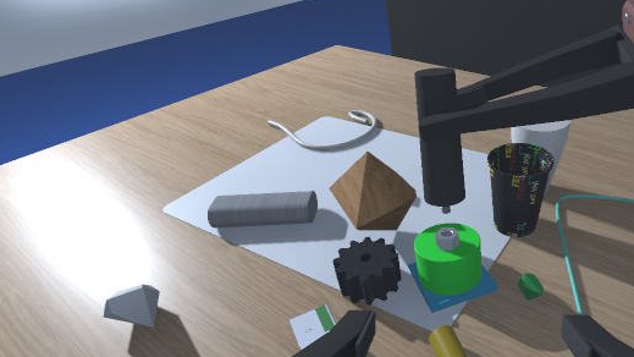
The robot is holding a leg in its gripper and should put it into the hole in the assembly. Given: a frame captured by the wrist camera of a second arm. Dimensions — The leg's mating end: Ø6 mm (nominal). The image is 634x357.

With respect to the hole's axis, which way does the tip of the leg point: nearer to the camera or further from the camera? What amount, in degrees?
3 degrees nearer
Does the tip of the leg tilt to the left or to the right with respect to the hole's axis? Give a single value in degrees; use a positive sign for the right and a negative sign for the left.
0
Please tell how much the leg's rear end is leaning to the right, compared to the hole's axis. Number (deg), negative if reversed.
0
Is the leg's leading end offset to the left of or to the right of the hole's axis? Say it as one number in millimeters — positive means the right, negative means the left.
0.8
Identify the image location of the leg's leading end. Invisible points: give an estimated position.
(446, 211)
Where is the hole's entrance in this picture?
(446, 233)
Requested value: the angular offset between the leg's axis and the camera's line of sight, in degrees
62
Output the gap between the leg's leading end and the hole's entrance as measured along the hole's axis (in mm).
14.0
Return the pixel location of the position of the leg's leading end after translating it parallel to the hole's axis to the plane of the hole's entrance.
(447, 229)
